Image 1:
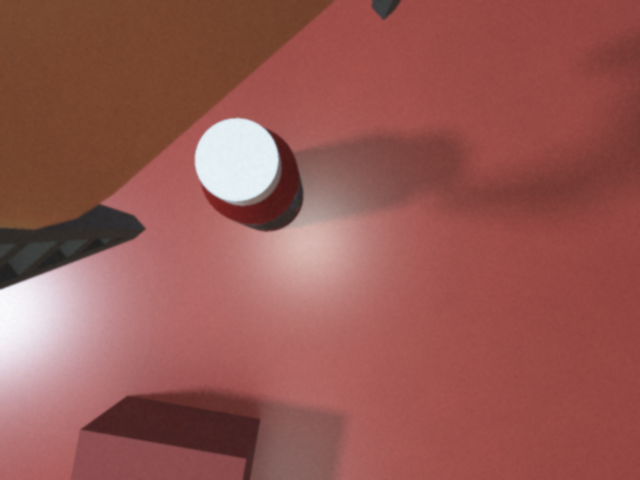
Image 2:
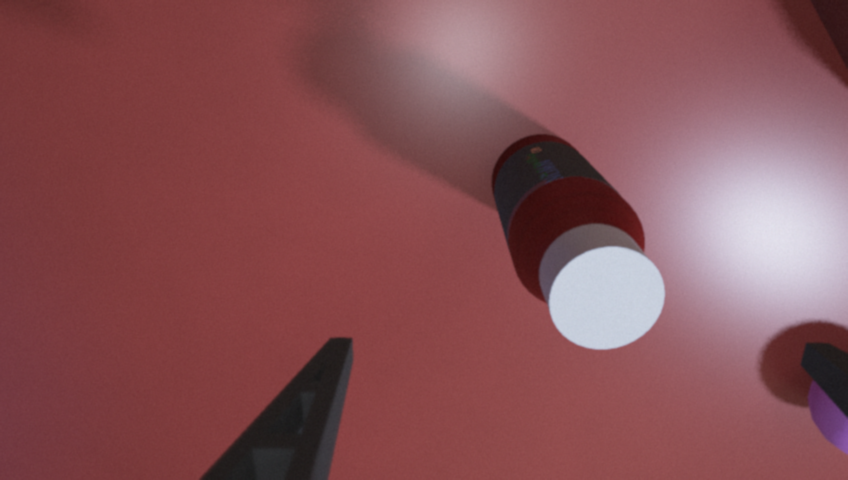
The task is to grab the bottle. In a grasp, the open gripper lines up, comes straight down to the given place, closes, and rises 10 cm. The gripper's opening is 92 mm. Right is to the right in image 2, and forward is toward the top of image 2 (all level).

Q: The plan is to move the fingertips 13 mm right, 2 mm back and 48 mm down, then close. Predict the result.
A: It's held firmly, and lifts cleanly.

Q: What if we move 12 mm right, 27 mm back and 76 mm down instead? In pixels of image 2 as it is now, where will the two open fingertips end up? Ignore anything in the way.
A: (420, 300) and (694, 303)

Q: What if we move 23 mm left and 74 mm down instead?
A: (311, 225) and (597, 228)

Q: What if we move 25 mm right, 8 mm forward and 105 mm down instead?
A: (457, 177) and (713, 178)
